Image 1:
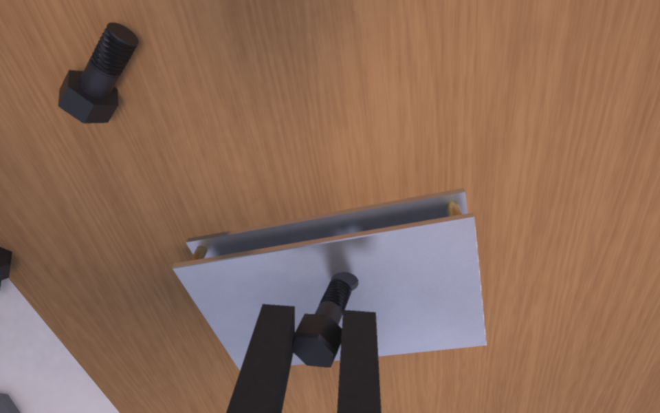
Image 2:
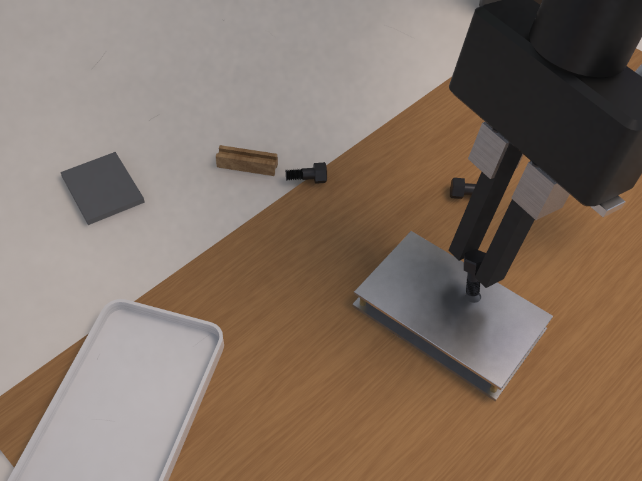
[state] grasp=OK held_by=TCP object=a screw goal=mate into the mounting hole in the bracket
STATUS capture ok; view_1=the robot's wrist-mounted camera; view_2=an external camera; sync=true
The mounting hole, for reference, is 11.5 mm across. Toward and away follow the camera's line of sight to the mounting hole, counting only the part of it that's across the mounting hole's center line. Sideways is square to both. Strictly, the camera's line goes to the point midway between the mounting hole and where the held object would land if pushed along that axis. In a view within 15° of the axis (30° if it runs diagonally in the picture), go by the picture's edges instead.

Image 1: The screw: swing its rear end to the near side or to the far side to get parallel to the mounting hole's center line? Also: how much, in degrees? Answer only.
Far side, 3.9 deg
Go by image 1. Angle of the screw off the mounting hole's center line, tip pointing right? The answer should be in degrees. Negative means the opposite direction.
13.8
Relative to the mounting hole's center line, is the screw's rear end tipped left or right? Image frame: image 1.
Left
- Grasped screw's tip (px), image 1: [340, 287]
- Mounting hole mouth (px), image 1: [344, 282]
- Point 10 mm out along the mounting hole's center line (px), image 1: [343, 300]
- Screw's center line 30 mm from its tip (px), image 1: [315, 343]
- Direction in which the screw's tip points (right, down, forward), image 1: [0.31, -0.48, 0.82]
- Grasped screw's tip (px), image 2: [472, 292]
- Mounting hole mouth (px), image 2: [473, 296]
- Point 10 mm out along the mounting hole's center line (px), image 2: [475, 288]
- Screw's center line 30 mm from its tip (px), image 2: [475, 260]
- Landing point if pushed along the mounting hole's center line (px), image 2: [471, 294]
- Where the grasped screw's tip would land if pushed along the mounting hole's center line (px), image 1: [340, 281]
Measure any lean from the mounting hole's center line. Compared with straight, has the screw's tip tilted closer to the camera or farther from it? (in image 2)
Closer to the camera.
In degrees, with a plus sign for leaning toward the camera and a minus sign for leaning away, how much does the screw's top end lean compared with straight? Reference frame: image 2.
-10.9°
